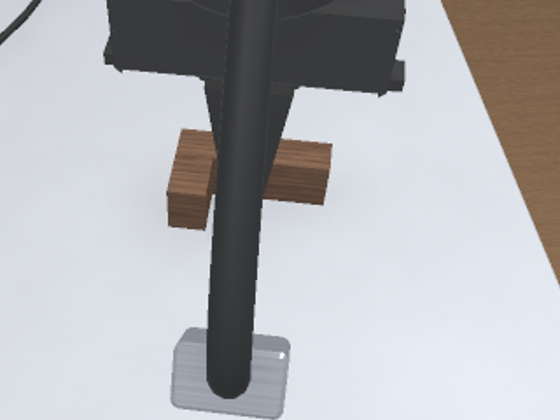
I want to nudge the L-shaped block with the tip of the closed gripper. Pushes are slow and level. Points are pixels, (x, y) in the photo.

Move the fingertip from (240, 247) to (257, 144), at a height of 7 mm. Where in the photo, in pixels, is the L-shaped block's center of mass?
(237, 173)

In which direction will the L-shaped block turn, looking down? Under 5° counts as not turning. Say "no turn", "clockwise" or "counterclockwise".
counterclockwise
